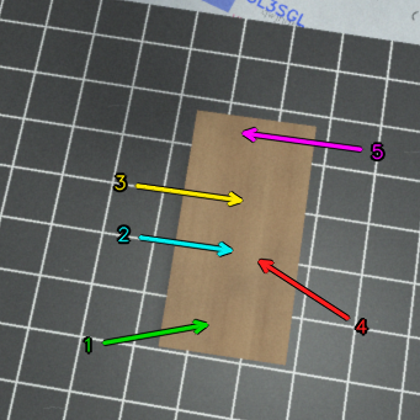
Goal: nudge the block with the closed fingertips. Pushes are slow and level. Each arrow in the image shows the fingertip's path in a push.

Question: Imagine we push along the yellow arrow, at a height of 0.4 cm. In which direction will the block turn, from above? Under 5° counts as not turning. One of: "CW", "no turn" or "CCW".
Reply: CW
